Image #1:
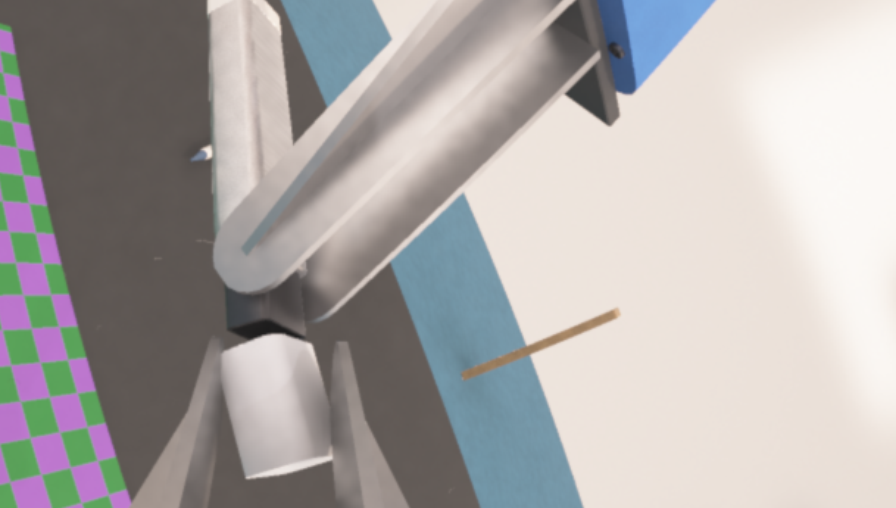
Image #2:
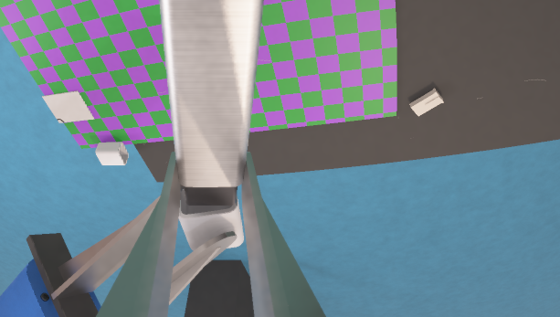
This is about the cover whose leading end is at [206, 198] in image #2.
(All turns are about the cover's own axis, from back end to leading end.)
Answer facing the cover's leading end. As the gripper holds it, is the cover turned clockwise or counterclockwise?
Clockwise
